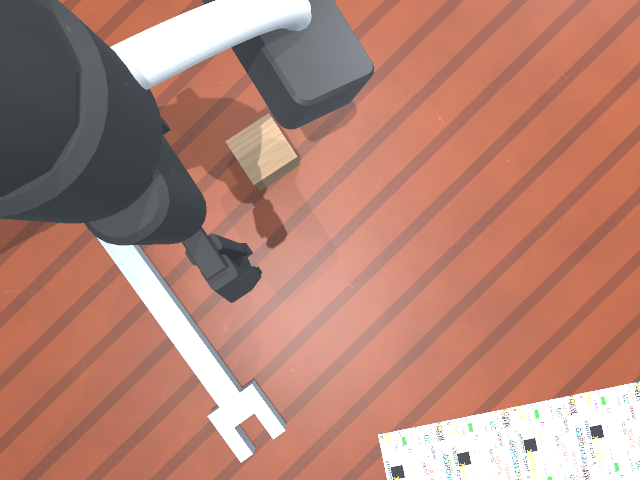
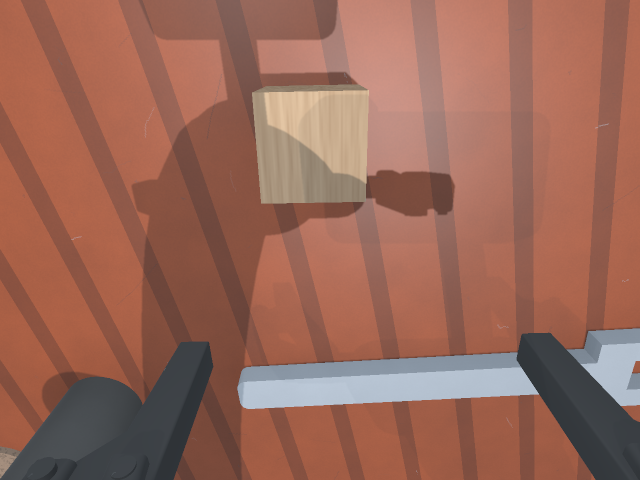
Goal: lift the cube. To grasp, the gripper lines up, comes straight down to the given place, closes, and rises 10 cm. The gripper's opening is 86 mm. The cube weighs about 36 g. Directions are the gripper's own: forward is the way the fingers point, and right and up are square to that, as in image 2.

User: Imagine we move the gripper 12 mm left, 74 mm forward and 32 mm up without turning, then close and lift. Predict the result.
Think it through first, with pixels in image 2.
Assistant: Open fingertips: [214, 176] and [420, 170]
Their height above the table: 18 mm
Way in: clear.
The fingers overlap it by 21 mm from their tips.
Width at the pads: 38 mm
Once gripped, the pads press on it head-on.
Weight: about 36 g
Center of mass: [312, 140], 14 mm horizontally from the middle of where it's gripped
The pads can hold that.
Answer: It's held firmly, and lifts cleanly.
